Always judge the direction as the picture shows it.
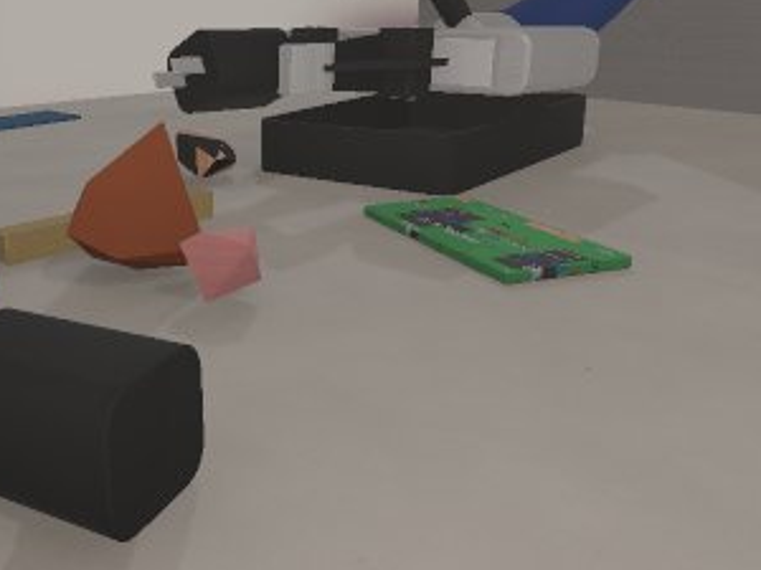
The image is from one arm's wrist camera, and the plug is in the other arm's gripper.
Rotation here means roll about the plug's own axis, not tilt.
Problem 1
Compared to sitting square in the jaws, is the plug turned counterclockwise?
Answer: yes
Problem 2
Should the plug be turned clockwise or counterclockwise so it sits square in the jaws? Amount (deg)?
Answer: clockwise, 27 deg
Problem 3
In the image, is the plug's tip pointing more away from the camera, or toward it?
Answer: toward
